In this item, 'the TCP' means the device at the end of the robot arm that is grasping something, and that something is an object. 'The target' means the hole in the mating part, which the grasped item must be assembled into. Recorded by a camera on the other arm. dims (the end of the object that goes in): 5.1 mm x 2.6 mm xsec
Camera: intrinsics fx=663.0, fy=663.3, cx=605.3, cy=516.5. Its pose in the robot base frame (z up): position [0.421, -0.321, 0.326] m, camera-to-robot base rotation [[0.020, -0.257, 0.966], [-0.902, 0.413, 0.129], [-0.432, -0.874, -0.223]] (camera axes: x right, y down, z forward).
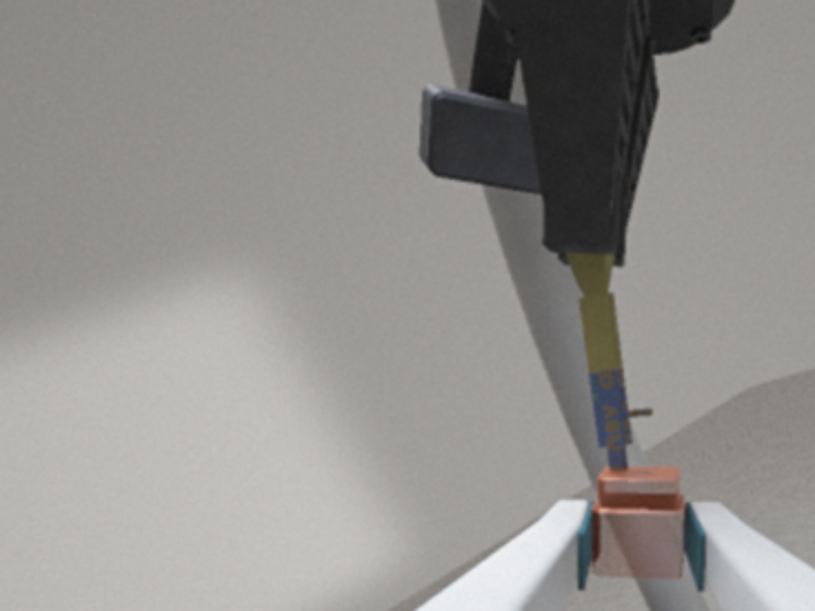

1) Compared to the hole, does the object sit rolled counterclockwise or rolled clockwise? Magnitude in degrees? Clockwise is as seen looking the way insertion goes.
Can't tell exactly from this view: somewhere between 61° clockwise and 12° clockwise. I'd look again from closer, or from another side.
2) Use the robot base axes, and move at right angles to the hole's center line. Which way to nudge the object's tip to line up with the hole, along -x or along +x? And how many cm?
Unclear from this view: probably between 0.6 cm -x and 0.6 cm +x. A closer look or another angle would help.
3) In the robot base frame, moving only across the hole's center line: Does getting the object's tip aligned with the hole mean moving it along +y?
no
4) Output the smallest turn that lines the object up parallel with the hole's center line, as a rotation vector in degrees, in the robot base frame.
[7, -2, -1]
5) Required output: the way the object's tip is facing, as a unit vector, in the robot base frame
[-0.04, 0.31, -0.95]
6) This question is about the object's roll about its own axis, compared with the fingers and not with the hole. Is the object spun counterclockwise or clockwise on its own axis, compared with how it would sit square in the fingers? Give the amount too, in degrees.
Hard to tell from this view: probably between 37° clockwise and 12° counterclockwise. I'd look again from closer, or from another side.
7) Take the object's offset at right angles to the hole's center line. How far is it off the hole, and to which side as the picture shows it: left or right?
5 mm to the left
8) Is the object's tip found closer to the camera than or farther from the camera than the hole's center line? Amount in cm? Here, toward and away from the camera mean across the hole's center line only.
Can't tell exactly from this view: probably between 0.4 cm closer and 0.9 cm farther. I'd look again from closer, or from another side.
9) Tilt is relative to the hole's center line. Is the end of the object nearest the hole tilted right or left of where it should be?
right
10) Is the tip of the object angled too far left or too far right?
Too far right
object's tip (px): (619, 471)
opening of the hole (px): (640, 472)
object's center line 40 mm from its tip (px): (596, 299)
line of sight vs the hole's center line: 79°
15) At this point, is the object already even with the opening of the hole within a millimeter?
yes
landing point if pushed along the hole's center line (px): (619, 472)
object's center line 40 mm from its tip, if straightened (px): (618, 297)
